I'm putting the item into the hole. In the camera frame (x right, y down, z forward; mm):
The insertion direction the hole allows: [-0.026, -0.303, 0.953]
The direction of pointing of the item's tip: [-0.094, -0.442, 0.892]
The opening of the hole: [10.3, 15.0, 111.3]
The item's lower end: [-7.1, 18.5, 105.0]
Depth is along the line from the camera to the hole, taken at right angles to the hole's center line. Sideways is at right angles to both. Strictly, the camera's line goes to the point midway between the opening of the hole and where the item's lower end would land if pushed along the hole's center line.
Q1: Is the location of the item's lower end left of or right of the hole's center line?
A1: left
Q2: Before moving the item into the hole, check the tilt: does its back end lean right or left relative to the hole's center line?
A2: right
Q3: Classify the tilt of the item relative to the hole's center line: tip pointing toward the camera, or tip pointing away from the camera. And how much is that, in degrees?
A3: 9° toward
